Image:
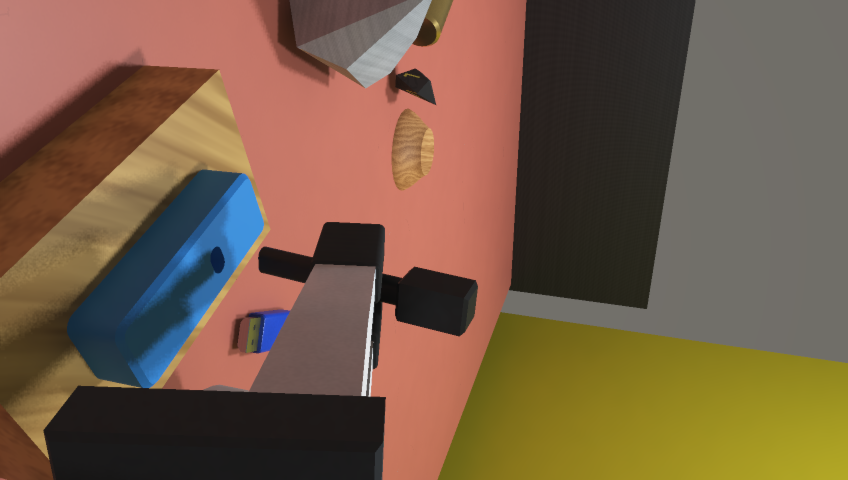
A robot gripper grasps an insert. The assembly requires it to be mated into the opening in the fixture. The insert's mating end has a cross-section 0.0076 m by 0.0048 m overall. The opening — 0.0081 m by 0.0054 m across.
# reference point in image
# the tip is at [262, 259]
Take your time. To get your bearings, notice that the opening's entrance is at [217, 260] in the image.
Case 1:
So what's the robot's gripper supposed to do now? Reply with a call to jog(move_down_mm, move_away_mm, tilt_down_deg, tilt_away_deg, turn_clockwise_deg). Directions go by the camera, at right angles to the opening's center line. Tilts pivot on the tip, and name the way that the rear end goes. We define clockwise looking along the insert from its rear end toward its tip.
jog(1.9, -3.1, -5, 1, -20)
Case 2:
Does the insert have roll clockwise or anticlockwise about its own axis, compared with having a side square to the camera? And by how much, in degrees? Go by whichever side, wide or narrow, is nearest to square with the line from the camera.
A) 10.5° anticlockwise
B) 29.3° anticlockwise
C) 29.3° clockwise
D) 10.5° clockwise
B
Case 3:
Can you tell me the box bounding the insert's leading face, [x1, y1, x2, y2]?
[257, 246, 267, 272]
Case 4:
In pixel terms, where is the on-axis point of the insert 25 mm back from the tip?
[346, 279]
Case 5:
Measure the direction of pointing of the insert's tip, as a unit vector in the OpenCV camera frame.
[-0.94, -0.20, 0.28]
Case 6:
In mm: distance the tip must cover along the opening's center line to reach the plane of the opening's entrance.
12 mm
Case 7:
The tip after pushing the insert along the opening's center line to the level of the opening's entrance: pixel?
[225, 254]
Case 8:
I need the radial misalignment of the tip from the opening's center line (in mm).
4
